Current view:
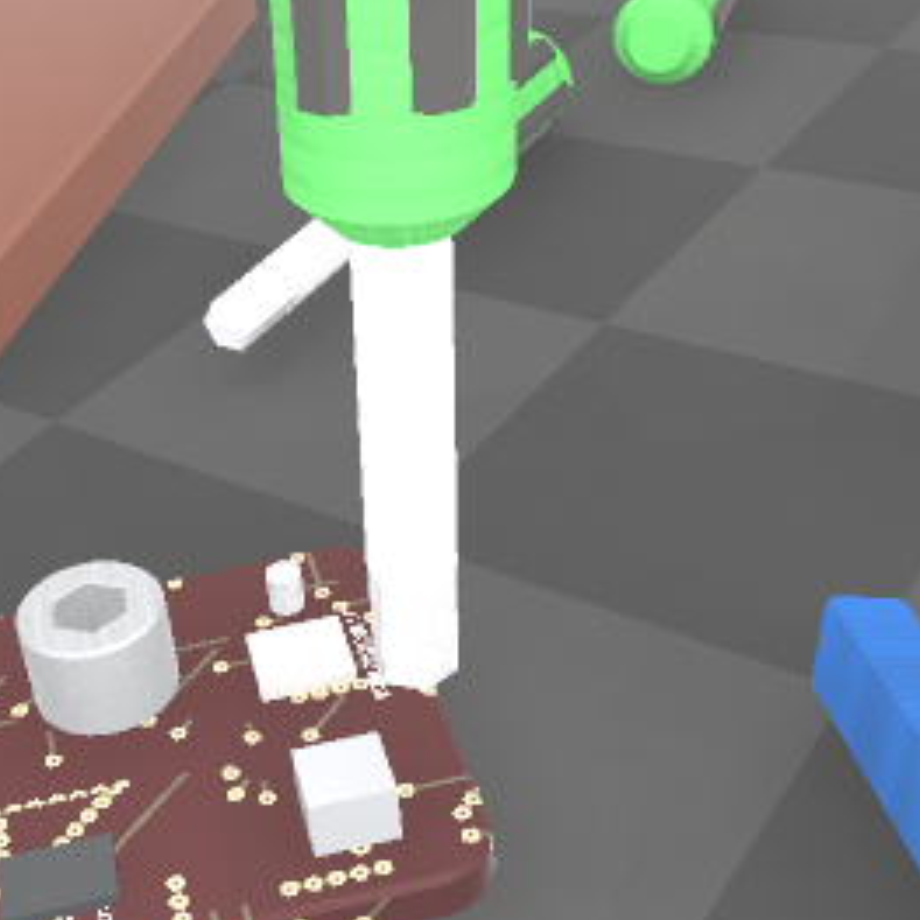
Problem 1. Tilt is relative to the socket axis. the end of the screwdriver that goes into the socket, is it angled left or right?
left
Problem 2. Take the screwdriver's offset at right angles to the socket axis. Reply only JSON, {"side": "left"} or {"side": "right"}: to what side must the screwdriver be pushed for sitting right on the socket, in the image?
{"side": "left"}
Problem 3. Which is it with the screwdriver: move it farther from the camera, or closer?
Move it farther from the camera, 16 mm.
